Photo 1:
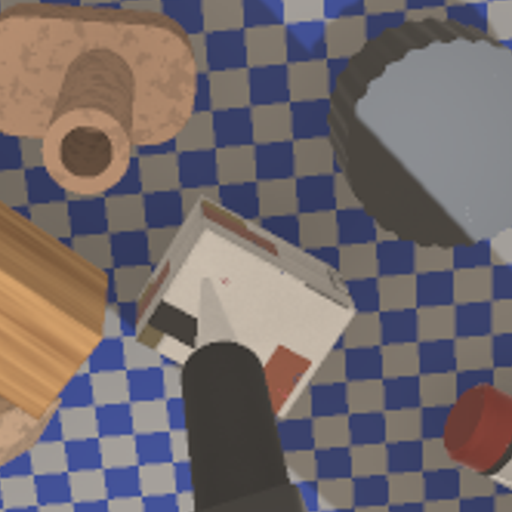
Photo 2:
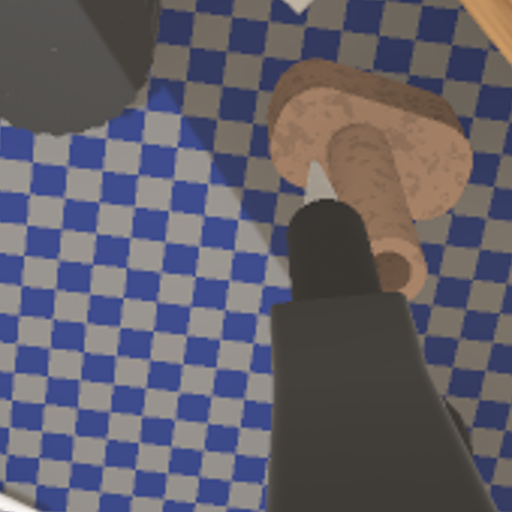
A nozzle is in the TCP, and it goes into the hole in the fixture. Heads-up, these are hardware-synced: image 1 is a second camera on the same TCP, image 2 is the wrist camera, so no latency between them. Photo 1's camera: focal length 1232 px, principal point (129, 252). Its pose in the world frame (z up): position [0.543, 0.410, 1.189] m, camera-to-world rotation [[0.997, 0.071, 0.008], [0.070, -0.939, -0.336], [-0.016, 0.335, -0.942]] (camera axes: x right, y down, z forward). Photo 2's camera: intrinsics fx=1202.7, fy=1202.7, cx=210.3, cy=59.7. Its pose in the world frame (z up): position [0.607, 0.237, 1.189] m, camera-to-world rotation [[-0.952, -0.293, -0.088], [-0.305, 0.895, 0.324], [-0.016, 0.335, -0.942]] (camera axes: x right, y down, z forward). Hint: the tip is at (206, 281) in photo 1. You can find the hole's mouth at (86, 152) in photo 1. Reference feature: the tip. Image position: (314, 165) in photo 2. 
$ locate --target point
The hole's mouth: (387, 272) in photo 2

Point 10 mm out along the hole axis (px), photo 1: (83, 166)
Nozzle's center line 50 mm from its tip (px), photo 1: (230, 422)
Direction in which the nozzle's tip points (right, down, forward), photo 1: [-0.02, -0.41, 0.91]
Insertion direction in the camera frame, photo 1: [0.02, -0.34, 0.94]
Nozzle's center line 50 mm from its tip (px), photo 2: (332, 270)
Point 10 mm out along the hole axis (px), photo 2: (393, 297)
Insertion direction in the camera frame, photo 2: [0.02, -0.34, 0.94]
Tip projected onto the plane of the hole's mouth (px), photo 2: (312, 150)
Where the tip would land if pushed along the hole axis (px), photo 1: (204, 268)
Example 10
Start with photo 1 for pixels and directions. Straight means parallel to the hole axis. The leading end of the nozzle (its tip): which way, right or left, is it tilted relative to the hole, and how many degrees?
Left, 2°
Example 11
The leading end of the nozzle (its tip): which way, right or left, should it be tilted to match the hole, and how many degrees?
Right, 2°
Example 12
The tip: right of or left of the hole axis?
Right
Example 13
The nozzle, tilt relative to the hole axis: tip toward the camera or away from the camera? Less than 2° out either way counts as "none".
Toward
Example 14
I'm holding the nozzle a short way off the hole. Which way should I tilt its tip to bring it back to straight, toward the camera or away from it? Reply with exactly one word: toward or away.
away
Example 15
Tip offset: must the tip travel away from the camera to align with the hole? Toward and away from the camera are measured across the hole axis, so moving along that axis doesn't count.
No
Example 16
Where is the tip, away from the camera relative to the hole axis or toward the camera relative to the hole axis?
Away
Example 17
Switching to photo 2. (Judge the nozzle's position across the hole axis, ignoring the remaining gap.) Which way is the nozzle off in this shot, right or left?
It's off to the left.
